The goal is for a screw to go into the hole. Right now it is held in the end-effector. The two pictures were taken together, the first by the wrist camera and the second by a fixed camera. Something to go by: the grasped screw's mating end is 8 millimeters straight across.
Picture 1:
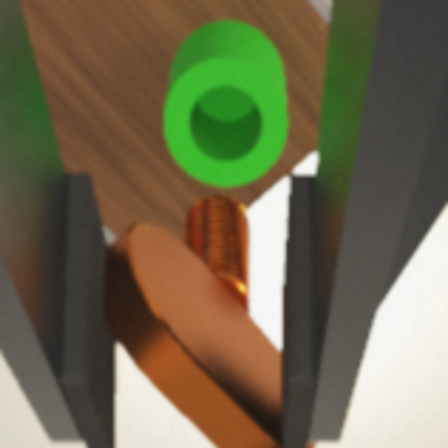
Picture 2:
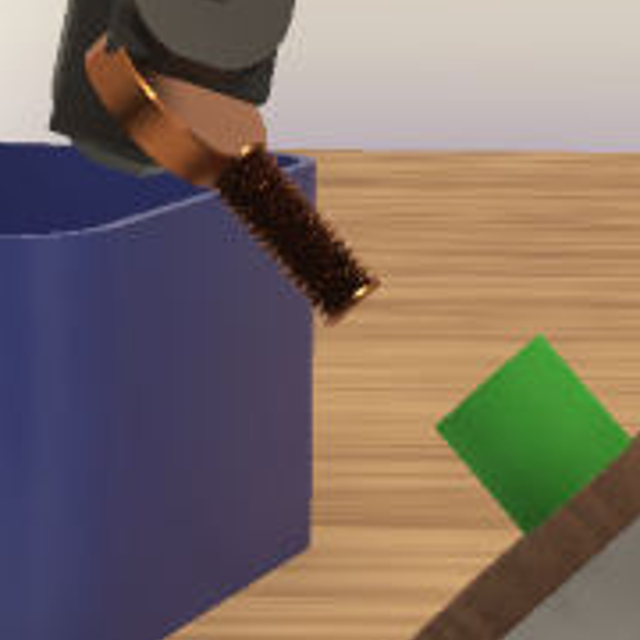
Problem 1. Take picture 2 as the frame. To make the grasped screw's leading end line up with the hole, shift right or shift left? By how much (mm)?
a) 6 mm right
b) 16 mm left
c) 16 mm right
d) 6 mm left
a
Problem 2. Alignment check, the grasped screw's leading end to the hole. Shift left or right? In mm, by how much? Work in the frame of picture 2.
6 mm right
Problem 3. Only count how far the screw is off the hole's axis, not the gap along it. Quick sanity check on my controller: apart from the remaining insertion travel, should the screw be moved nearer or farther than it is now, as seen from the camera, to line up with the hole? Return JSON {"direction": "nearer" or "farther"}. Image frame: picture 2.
{"direction": "farther"}
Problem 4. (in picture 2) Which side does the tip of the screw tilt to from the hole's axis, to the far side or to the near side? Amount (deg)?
0°
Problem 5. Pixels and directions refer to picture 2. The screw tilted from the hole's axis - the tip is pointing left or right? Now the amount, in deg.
0°
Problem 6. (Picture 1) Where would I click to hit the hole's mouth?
(225, 124)
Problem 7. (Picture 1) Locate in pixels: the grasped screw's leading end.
(217, 225)
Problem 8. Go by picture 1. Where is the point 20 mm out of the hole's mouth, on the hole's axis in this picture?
(223, 189)
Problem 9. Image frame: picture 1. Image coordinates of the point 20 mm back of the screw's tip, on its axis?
(214, 307)
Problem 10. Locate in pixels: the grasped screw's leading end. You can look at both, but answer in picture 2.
(355, 305)
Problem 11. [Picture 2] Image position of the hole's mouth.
(487, 380)
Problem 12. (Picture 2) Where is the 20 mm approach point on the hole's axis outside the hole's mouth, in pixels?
(367, 240)
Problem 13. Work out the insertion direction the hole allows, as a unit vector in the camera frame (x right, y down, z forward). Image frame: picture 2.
[0.66, 0.74, -0.13]
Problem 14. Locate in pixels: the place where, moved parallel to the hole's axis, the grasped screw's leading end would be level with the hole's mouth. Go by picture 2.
(448, 414)
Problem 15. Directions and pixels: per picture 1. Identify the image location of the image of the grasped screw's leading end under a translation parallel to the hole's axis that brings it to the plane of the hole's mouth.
(219, 174)
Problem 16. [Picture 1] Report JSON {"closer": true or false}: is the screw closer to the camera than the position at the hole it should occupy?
{"closer": false}
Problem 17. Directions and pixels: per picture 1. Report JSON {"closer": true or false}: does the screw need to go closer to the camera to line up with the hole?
{"closer": true}
